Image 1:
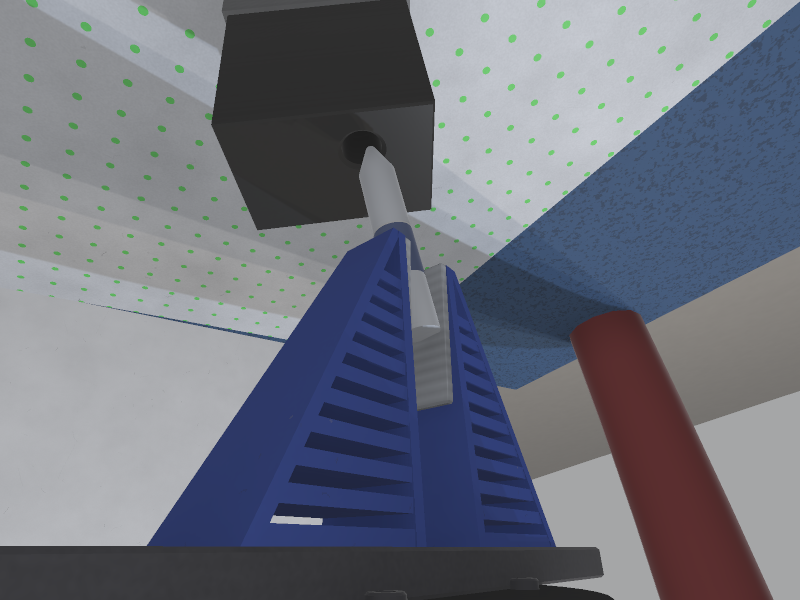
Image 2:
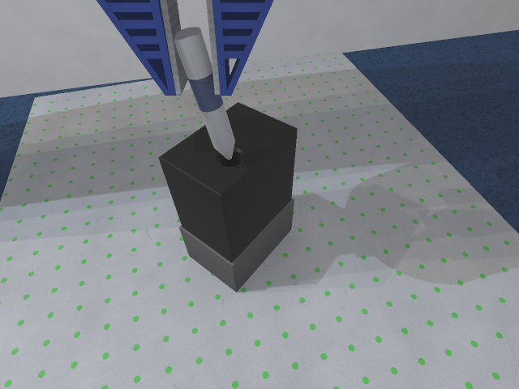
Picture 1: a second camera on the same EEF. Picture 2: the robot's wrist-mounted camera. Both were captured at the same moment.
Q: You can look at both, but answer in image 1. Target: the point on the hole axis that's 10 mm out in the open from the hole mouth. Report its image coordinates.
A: (365, 179)

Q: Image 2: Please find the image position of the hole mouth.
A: (230, 156)

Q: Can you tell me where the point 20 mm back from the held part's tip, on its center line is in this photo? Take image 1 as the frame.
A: (388, 216)

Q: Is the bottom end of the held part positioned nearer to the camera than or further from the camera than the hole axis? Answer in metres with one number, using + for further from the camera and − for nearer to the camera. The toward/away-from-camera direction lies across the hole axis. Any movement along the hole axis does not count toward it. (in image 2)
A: -0.002

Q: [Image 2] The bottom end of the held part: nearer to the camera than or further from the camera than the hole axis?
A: nearer

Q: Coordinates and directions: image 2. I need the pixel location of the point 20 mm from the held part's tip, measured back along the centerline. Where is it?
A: (214, 115)

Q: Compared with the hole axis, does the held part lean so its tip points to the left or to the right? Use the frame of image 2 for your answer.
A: right

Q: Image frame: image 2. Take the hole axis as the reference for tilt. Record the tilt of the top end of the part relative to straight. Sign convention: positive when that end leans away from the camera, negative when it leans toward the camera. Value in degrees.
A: 2.0°

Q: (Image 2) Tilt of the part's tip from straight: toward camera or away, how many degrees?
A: Toward, 2.0°

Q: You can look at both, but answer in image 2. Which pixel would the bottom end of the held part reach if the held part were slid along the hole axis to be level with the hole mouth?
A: (229, 160)

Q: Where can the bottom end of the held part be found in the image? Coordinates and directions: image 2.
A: (229, 157)

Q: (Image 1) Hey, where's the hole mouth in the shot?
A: (362, 150)

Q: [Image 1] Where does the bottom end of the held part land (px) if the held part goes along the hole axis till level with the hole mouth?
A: (369, 144)

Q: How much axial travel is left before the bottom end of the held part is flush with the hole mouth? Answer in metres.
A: 0.002 m

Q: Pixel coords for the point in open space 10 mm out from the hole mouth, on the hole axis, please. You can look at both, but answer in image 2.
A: (227, 137)

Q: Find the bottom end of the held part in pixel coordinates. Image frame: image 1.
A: (370, 149)

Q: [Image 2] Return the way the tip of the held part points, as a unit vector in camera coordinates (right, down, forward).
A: [0.19, 0.66, 0.73]

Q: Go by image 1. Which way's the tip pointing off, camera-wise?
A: Toward the camera.
